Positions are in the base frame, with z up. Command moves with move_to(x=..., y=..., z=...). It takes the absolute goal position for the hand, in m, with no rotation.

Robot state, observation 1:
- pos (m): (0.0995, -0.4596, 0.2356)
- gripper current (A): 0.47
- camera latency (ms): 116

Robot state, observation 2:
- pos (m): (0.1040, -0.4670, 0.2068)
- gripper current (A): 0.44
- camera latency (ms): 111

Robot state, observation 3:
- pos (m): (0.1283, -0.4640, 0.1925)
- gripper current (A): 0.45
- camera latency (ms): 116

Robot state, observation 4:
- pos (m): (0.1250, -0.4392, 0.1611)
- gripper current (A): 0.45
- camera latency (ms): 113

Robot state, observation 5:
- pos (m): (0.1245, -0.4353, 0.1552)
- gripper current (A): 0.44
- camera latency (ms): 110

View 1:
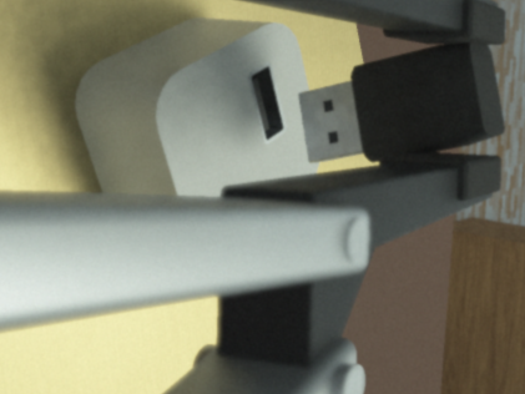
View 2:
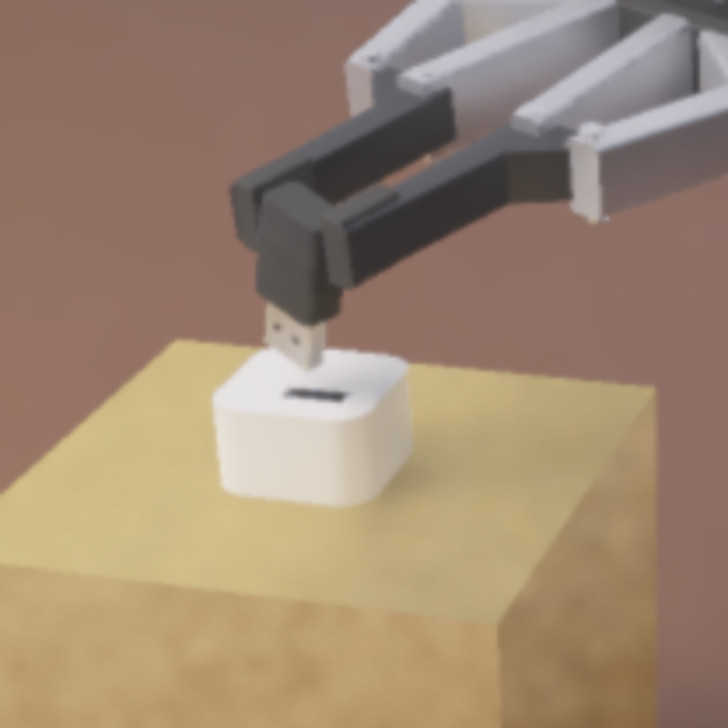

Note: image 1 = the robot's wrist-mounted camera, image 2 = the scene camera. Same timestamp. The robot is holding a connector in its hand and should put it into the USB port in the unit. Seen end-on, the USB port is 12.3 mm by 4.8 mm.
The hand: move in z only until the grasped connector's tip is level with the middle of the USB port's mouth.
move_to(x=0.1245, y=-0.4353, z=0.1471)

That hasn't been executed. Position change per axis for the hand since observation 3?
(-0.0038, 0.0287, -0.0373)

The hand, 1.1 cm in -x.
move_to(x=0.1135, y=-0.4353, z=0.1552)
